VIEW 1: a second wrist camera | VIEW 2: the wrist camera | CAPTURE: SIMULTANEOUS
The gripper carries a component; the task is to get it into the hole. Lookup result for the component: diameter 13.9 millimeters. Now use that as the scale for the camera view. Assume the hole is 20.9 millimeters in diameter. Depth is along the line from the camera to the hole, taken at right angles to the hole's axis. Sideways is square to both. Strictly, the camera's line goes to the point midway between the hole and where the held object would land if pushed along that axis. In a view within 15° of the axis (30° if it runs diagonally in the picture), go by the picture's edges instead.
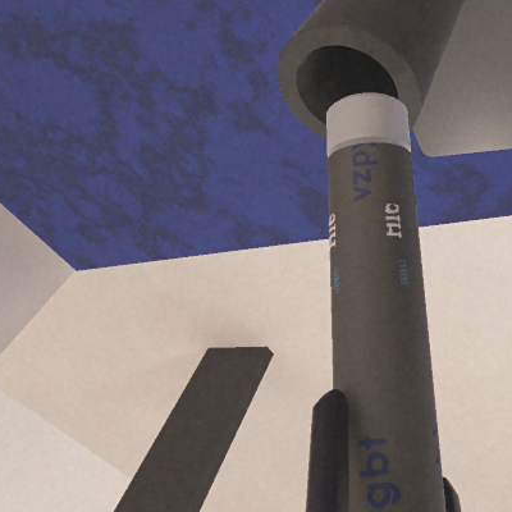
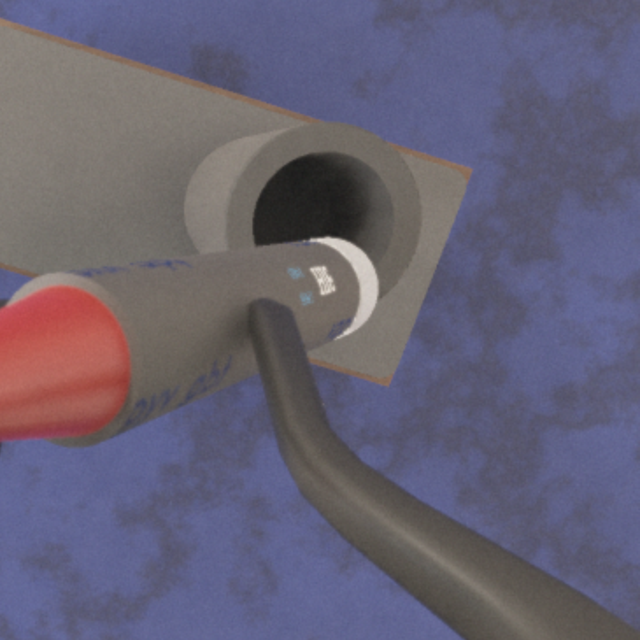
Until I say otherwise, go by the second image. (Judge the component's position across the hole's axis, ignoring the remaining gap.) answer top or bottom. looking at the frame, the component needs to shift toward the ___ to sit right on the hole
top
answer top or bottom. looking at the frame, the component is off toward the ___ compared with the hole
bottom
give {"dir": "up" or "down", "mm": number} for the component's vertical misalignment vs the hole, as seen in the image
{"dir": "down", "mm": 8}
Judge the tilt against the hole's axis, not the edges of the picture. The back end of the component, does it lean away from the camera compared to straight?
No
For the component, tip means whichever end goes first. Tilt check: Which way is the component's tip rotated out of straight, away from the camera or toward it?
The tip is rotated 31° away from the camera.
